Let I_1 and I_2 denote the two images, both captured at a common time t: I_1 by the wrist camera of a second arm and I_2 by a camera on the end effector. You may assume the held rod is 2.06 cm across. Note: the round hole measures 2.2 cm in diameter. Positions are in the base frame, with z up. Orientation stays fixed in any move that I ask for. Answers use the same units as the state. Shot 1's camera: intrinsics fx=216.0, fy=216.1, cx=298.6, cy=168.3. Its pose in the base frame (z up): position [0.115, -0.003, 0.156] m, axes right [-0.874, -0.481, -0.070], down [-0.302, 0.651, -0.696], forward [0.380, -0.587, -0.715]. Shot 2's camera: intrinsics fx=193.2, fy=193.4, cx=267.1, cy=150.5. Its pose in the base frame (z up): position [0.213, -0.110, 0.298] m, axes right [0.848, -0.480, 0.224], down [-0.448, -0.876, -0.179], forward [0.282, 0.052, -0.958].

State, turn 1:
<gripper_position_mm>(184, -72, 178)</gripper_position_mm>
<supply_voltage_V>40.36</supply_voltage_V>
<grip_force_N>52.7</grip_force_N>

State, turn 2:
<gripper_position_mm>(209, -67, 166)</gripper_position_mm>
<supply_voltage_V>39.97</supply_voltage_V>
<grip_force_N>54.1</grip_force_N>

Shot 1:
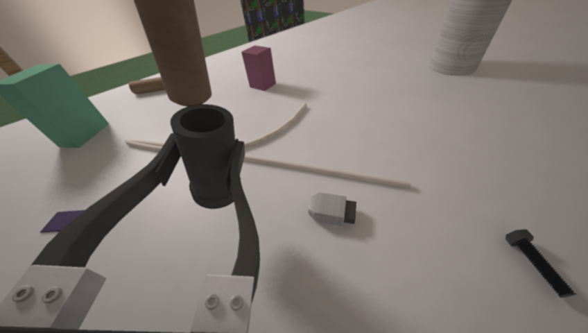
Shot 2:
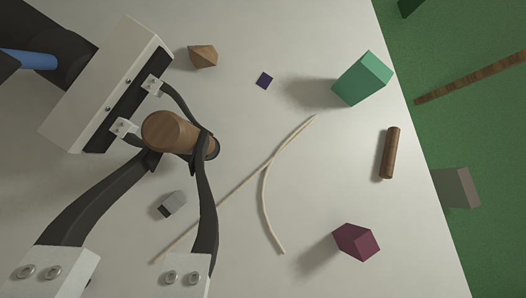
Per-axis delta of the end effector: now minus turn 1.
(25, 5, -12)
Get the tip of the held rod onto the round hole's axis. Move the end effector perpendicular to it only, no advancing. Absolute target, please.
(199, -63, 164)
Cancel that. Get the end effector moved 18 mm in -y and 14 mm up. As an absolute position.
(209, -85, 180)
